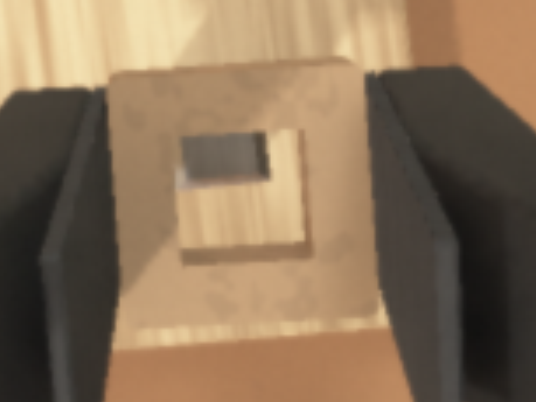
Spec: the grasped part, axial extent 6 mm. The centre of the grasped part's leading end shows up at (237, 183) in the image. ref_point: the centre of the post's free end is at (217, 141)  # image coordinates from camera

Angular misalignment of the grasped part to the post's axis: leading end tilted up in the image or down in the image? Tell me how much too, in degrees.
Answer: 1 degree down

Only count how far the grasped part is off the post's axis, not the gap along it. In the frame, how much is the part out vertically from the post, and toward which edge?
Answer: 2.4 mm, toward the bottom edge

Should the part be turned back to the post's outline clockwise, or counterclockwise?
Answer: counterclockwise

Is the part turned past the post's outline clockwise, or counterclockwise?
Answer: clockwise

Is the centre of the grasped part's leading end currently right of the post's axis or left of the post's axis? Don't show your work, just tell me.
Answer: Right

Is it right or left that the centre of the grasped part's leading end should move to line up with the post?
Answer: Left

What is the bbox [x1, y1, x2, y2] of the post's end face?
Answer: [176, 101, 258, 180]

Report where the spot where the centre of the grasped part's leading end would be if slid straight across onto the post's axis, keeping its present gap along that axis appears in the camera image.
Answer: (218, 157)

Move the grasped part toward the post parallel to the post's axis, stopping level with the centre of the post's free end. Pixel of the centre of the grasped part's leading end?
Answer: (234, 165)

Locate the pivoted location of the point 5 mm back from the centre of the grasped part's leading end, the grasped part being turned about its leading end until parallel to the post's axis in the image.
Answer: (238, 196)
